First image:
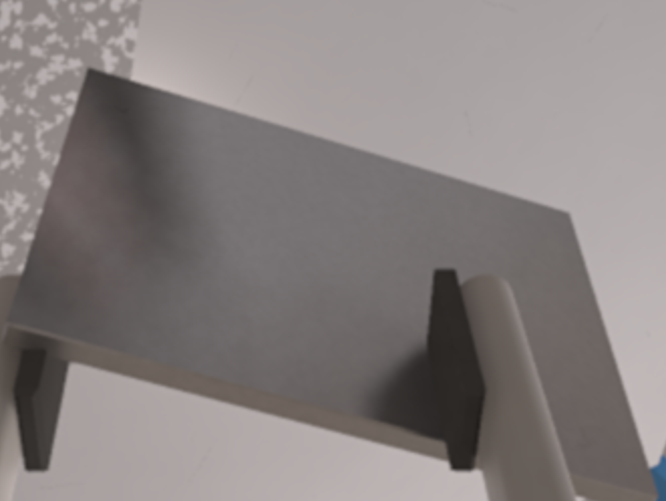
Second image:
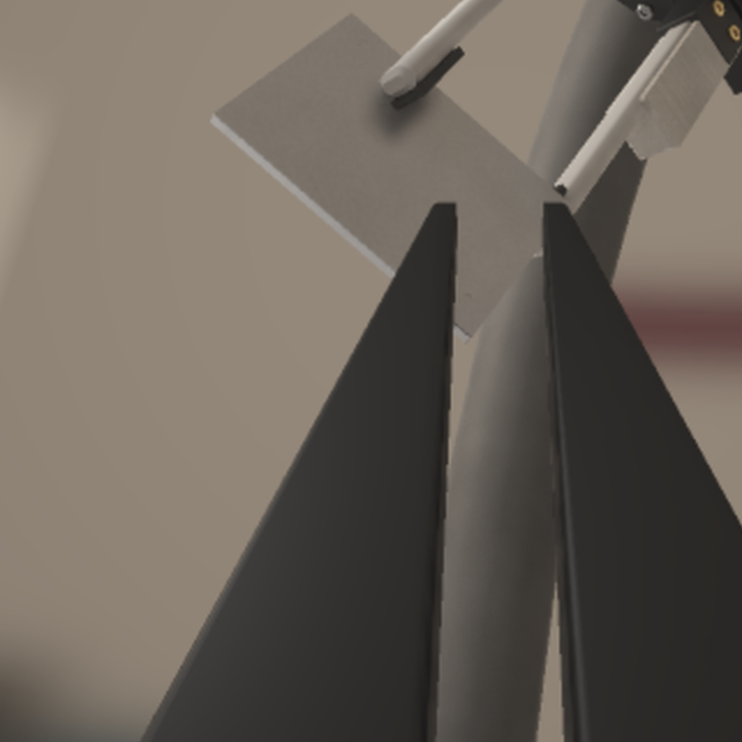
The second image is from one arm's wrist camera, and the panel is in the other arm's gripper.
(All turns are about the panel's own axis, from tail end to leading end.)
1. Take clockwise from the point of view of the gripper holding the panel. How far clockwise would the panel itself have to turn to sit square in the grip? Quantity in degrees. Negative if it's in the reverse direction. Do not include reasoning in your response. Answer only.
-18.4

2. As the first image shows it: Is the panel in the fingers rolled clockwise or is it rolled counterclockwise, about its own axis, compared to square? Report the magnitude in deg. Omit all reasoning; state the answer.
Clockwise, 18.4°

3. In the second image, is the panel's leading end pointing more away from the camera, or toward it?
Toward

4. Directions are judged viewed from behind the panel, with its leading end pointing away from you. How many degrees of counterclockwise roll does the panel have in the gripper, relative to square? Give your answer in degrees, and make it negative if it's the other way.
-18.4
